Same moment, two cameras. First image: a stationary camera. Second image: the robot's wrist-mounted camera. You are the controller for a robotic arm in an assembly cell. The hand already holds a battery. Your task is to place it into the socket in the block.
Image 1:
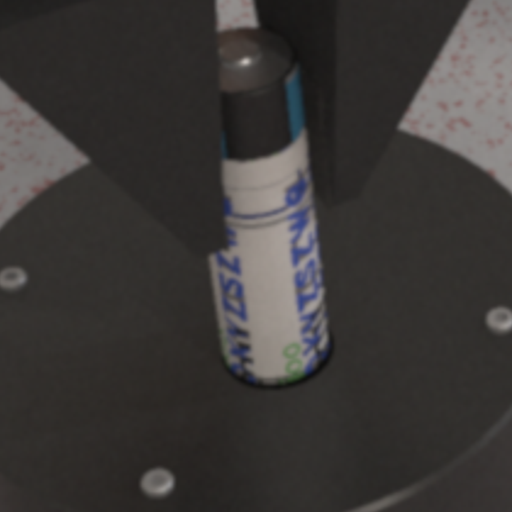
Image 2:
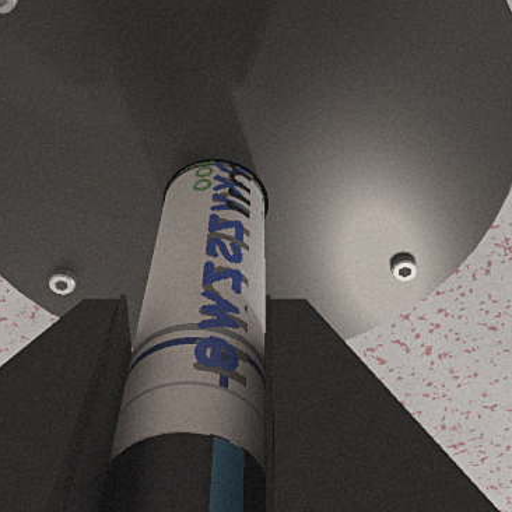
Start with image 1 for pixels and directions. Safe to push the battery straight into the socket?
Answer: Yes. It's lined up and straight, so slide it straight in.
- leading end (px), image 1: (276,347)
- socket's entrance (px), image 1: (278,349)
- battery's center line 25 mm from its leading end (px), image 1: (258,209)
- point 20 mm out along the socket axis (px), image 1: (264,240)
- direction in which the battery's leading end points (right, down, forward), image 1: [0.01, 0.80, 0.59]
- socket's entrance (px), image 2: (215,203)
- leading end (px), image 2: (215,201)
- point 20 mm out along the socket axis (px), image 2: (204,314)
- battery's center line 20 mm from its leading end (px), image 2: (203,312)
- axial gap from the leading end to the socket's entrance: 0 mm
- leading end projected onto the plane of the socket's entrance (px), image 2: (215,200)
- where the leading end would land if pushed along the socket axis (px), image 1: (276,347)
